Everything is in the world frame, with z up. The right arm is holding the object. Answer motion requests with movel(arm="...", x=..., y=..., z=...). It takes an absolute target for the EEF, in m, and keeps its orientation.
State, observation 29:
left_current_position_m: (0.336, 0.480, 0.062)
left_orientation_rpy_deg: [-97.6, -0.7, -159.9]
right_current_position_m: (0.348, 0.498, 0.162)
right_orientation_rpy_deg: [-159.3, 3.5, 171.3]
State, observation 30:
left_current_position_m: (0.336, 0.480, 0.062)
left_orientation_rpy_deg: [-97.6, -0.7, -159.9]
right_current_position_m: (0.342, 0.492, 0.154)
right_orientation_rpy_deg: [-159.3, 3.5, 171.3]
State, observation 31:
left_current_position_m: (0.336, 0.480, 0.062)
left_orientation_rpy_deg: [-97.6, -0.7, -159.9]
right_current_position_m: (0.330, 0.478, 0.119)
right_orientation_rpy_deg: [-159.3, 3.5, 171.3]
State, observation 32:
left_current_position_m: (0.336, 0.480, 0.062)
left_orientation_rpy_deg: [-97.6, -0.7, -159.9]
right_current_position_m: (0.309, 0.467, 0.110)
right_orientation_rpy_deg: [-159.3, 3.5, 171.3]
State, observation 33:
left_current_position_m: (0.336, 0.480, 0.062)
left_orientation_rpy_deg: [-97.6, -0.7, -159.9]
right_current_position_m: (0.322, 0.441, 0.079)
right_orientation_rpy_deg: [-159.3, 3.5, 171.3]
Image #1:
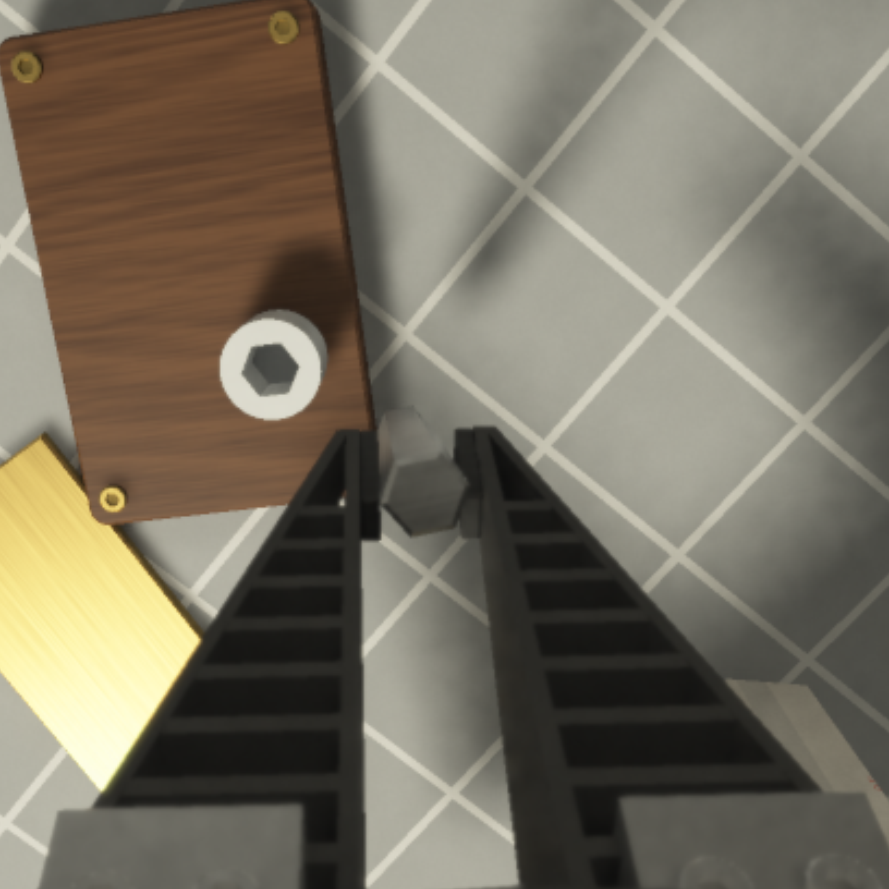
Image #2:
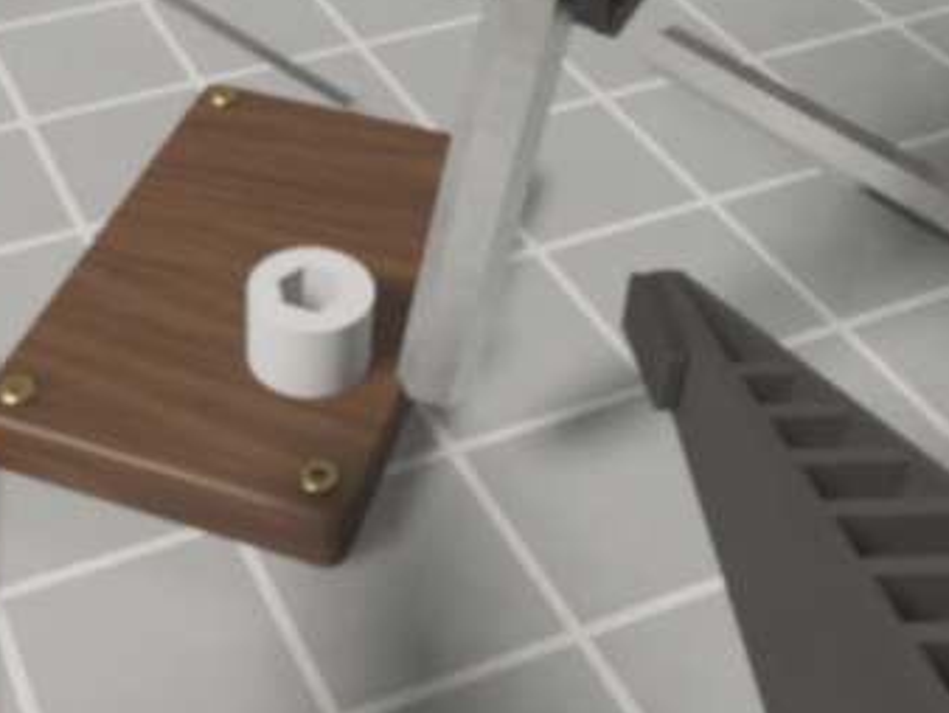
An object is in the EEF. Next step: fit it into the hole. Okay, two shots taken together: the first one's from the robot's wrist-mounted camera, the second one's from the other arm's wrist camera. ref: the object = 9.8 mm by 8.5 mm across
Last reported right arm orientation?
[-159.3, 3.5, 171.3]
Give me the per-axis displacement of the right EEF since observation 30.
(-0.020, -0.051, -0.075)
